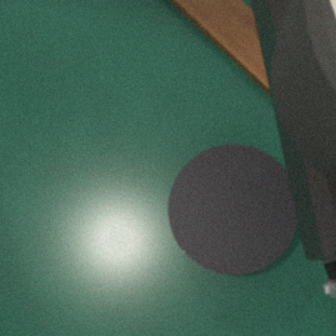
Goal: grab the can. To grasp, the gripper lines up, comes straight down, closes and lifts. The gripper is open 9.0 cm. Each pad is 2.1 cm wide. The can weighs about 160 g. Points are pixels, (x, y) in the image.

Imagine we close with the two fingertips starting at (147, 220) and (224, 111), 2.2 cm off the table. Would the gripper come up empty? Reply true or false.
true
